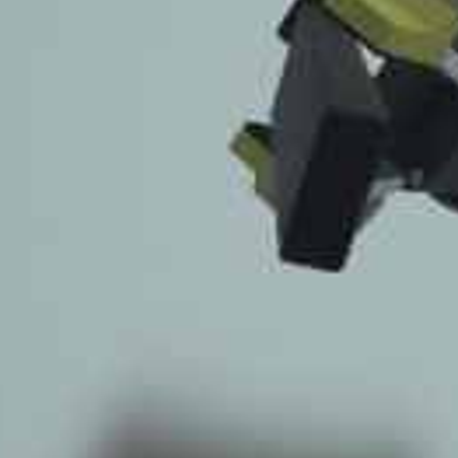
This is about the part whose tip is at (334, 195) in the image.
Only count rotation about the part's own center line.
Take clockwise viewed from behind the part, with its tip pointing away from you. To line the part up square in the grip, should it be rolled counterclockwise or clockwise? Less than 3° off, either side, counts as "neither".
counterclockwise
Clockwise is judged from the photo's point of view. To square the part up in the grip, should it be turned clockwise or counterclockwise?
clockwise
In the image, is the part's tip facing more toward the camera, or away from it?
toward
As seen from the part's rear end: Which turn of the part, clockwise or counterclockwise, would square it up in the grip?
counterclockwise
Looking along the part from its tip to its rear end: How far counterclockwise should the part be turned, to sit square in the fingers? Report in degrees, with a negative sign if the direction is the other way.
-16
